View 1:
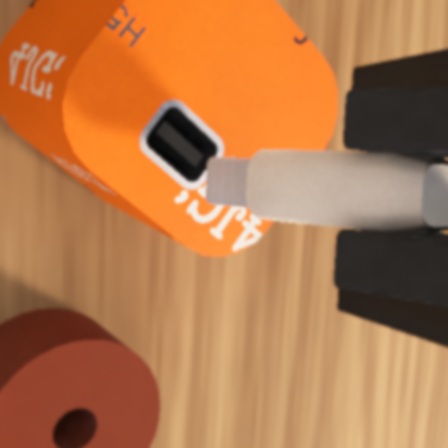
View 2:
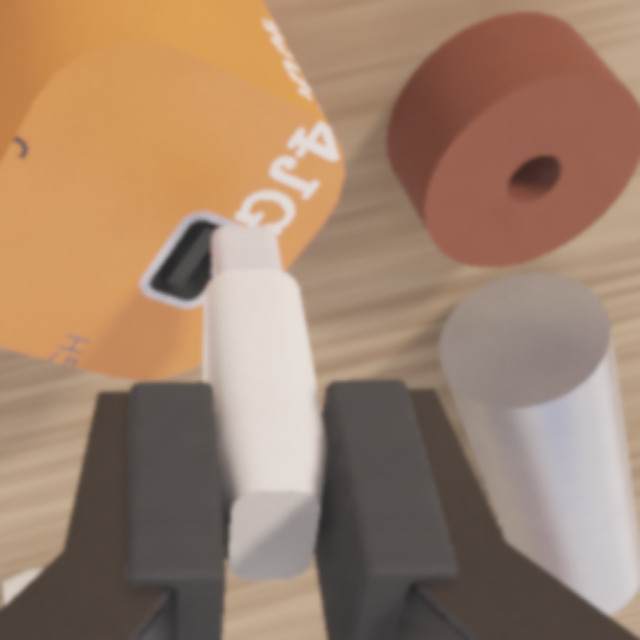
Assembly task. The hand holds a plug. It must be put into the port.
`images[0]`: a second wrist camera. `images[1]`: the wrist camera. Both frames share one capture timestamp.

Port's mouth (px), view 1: x=182, y=145
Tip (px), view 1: x=234, y=182
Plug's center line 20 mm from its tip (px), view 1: x=326, y=188
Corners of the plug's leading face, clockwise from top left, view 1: x=206, y=155, x=264, y=161, x=261, y=206, x=203, y=204
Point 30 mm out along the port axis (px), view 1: x=292, y=188
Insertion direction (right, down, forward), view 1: [-0.60, -0.25, 0.76]
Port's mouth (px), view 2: x=194, y=261
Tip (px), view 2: x=242, y=269
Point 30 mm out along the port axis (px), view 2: x=254, y=439
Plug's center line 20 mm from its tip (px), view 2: x=254, y=378
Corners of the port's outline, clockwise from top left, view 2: x=195, y=215, x=246, y=235, x=194, y=304, x=143, y=287
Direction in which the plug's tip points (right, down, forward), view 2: [-0.05, -0.69, 0.72]
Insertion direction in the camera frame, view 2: [-0.23, -0.76, 0.61]
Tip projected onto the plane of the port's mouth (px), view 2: x=225, y=224
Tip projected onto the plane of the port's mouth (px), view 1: x=207, y=170

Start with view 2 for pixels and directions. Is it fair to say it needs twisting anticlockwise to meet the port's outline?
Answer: No

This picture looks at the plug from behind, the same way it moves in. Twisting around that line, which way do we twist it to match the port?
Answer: Clockwise.

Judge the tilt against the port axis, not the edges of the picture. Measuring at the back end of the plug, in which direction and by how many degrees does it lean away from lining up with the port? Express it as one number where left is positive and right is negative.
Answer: +8.4°

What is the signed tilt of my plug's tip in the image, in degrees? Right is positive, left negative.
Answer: 8.4°

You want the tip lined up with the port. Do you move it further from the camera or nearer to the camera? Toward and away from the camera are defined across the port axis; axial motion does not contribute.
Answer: Further

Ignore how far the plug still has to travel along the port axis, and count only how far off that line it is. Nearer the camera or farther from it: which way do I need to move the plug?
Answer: Farther from it.

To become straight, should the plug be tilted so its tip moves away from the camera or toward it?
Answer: It should be tilted so its tip moves toward the camera.

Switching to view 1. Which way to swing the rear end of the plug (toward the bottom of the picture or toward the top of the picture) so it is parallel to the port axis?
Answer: Down

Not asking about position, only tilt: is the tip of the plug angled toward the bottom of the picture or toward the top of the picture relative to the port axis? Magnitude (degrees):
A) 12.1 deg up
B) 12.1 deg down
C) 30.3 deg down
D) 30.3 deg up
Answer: B
